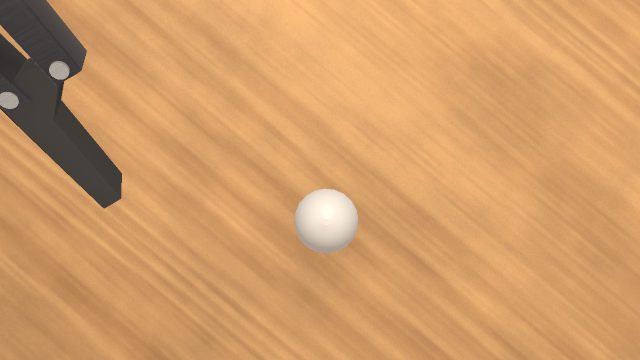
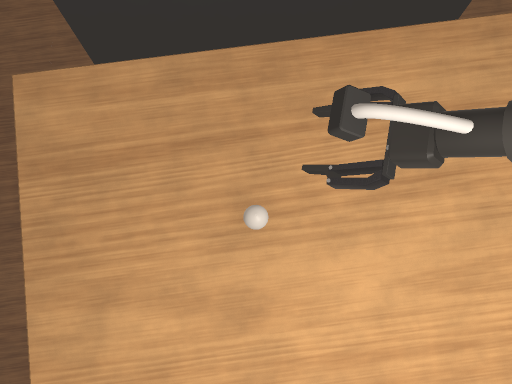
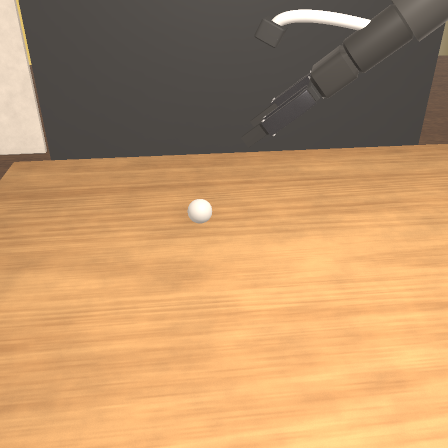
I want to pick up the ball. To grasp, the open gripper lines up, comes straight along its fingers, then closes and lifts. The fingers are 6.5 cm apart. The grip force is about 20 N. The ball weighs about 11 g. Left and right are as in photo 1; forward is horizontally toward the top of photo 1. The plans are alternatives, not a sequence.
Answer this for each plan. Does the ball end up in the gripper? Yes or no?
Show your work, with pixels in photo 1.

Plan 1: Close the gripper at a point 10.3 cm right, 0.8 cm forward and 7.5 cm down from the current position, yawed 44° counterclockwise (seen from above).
Open fingertips: (309, 279) and (343, 154)
Their height above the table: 2.0 cm
Way in: clear.
The fingers overlap it by 1.3 cm from their tips.
Width at the pads: 3.1 cm
Once gripped, the pads press on it about 10° from head-on.
Weight: about 11 g
Center of mass: (326, 220)
The pads can hold that.
Answer: Yes

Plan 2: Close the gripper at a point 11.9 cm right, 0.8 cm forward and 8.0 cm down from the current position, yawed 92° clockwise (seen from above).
Open fingertips: (325, 160) and (387, 271)
Their height above the table: 1.6 cm
Way in: clear.
The fingers overlap it by 0.5 cm from their tips.
They meet a corner or a slope.
That's too steep for friction to hold.
Answer: No
